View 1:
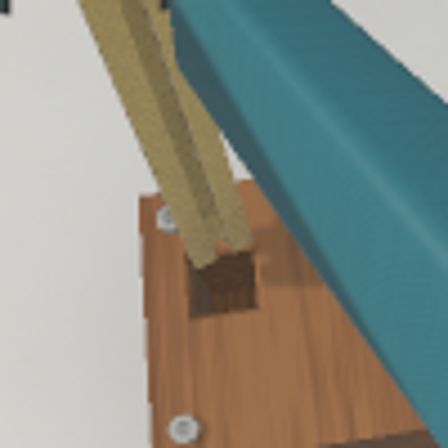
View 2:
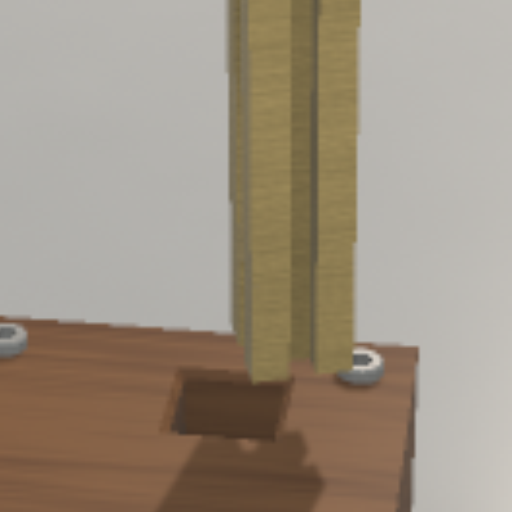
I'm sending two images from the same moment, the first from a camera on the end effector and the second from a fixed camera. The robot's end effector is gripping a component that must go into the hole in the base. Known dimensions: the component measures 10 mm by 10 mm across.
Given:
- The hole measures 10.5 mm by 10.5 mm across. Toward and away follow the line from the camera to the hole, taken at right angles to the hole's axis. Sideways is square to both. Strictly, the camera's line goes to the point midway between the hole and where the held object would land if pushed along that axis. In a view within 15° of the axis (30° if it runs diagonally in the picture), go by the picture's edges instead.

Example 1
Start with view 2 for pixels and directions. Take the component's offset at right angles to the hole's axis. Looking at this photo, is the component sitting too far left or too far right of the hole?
It's sitting too far right.
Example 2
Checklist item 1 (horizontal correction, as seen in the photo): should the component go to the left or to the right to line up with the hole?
Left
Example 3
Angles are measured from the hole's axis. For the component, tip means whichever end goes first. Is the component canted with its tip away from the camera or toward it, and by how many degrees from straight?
Tip away from the camera, 3°
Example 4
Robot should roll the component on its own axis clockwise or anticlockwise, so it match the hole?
clockwise
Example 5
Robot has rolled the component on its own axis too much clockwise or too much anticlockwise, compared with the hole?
anticlockwise
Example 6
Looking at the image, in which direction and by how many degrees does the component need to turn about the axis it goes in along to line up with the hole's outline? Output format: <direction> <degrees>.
clockwise 19
